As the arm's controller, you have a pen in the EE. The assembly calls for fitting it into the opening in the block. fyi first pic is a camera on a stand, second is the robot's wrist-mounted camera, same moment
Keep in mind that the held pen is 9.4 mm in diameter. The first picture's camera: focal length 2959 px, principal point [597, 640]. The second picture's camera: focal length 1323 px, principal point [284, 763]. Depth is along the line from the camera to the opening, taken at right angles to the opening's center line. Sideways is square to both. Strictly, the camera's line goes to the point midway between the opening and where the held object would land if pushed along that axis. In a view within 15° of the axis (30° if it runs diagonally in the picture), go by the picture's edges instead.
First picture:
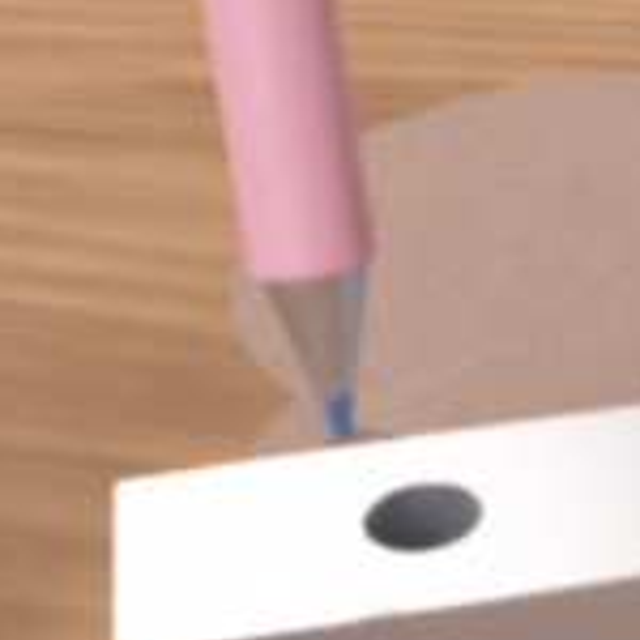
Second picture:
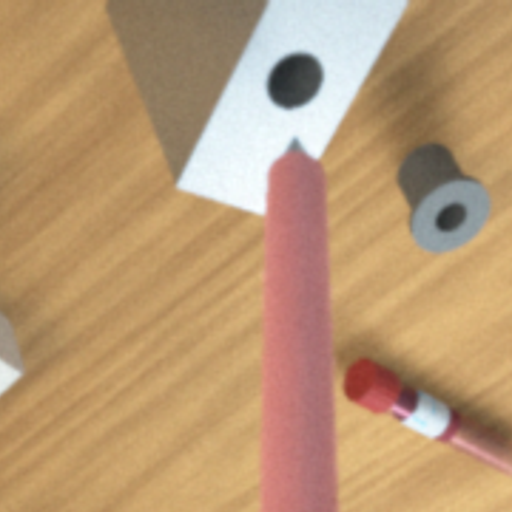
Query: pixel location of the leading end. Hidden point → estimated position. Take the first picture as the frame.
[342, 437]
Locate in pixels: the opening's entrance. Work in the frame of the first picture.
[422, 517]
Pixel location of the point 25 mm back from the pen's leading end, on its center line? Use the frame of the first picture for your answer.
[286, 102]
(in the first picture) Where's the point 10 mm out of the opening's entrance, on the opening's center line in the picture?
[404, 408]
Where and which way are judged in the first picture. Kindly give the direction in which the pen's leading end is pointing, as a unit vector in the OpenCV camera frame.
[0.13, 0.93, 0.34]
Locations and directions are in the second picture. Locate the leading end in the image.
[295, 139]
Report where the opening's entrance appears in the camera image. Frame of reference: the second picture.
[295, 81]
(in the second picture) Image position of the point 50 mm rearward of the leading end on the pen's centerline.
[297, 315]
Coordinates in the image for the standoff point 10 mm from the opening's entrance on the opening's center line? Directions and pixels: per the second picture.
[313, 118]
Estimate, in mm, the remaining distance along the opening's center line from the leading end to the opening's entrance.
8.2 mm
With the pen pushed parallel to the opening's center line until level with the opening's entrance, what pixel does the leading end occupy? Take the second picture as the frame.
[280, 108]
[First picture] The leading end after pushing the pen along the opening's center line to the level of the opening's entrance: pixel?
[359, 526]
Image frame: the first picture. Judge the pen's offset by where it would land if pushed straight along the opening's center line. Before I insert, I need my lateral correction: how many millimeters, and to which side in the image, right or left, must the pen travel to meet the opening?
4.9 mm, right
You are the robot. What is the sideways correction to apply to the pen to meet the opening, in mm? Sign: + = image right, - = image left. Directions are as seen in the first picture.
+4.9 mm
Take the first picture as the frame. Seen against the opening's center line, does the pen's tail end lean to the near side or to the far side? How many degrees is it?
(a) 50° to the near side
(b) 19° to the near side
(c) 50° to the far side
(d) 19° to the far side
d
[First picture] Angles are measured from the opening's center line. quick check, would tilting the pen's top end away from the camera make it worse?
yes
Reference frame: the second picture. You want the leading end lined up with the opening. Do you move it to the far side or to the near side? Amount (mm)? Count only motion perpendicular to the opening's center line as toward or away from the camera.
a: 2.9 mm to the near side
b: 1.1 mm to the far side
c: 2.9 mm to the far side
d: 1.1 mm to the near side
a
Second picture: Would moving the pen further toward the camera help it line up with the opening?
Yes
